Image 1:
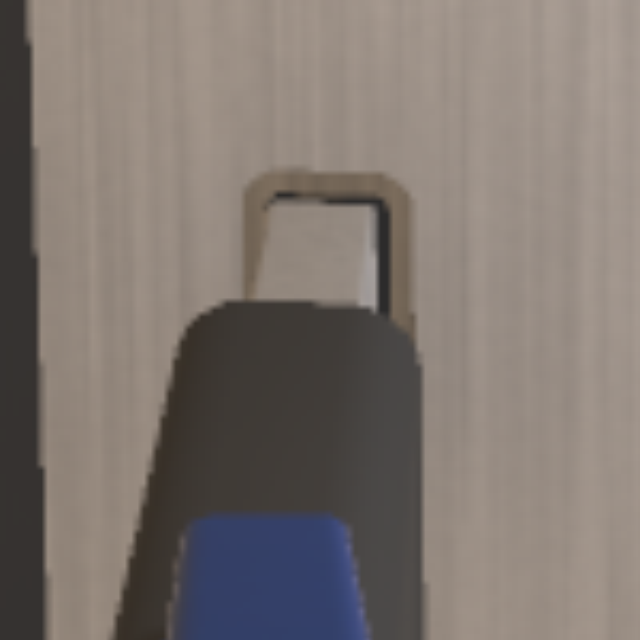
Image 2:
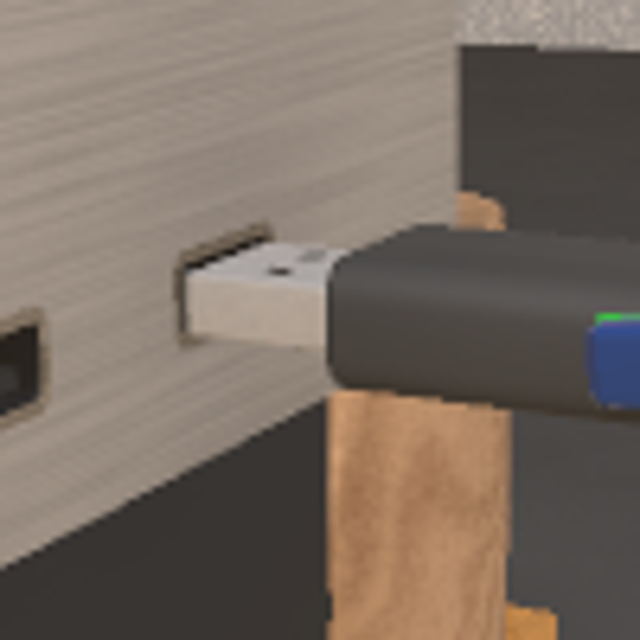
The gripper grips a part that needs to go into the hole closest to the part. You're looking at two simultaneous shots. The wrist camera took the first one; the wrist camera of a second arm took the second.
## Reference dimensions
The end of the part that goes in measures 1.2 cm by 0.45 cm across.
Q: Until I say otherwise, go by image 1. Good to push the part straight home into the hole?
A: Yes. It's lined up and straight, so slide it straight in.

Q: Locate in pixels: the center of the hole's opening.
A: [329, 334]

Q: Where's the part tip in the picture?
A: [323, 333]

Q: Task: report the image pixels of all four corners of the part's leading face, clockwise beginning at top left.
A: [268, 198], [375, 201], [378, 467], [272, 462]

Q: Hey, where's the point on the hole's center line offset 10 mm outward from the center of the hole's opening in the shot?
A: [311, 471]

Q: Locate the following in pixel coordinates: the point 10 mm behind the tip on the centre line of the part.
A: [305, 470]

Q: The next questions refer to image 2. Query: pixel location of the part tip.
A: [227, 287]

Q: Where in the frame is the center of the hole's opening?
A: [226, 283]

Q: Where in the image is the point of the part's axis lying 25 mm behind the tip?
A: [549, 321]

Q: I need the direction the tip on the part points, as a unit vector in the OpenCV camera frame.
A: [-0.82, -0.11, 0.56]

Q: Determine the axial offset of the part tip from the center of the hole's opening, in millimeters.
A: 0.1 mm

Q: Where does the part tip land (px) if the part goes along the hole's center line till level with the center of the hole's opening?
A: [225, 287]

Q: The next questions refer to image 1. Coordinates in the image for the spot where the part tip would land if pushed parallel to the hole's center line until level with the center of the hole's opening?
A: [324, 331]

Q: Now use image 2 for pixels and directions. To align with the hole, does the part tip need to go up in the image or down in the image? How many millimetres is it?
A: Up, 0.3 mm
